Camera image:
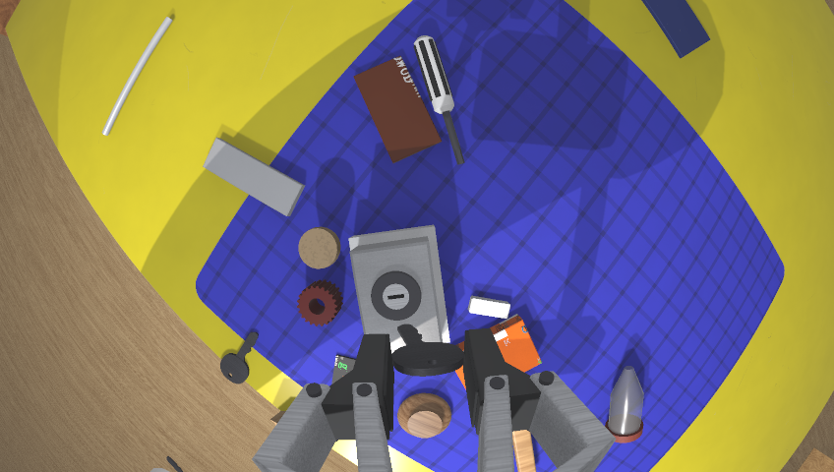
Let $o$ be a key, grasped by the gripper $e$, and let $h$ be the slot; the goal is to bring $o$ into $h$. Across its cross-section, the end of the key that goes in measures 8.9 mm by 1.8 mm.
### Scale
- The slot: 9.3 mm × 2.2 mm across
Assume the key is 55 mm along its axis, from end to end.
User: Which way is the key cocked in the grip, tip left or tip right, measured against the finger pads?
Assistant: left
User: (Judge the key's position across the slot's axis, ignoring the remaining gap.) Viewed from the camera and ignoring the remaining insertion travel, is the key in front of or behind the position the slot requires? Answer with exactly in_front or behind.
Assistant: behind
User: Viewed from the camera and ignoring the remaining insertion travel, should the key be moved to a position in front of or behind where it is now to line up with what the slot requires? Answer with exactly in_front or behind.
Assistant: in_front
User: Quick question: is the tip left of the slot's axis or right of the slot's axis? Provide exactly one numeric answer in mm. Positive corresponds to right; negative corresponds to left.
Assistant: 7
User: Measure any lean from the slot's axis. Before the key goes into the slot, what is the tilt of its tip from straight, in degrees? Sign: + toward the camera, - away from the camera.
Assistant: -4°
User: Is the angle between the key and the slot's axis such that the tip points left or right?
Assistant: left
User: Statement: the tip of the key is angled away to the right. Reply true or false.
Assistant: false
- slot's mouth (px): (395, 296)
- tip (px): (405, 325)
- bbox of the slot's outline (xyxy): [387, 293, 404, 299]
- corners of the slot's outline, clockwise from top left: (387, 295), (403, 293), (404, 297), (388, 299)
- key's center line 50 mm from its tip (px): (433, 365)
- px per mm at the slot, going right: 1.8
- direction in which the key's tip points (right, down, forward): [-0.26, -0.02, 0.97]
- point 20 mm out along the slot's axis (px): (393, 306)
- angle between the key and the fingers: 28°
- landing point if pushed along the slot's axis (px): (407, 305)
